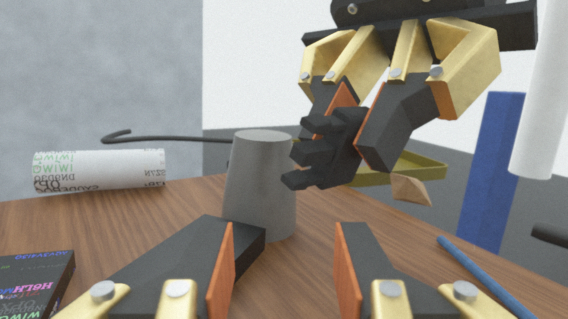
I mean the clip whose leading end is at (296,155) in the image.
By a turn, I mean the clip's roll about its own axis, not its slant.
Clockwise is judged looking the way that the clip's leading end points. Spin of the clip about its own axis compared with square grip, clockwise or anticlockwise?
Anticlockwise
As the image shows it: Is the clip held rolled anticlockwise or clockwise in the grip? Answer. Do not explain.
Clockwise
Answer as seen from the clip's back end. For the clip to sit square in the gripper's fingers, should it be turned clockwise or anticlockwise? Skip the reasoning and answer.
Clockwise
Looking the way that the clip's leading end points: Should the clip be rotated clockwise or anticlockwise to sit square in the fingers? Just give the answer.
Clockwise
